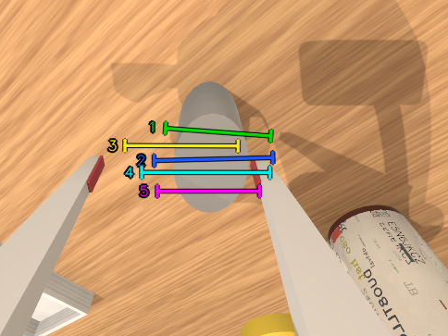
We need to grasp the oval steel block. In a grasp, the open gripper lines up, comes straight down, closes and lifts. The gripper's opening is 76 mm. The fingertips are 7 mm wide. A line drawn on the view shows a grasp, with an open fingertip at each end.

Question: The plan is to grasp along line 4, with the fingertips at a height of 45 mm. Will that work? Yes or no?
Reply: No
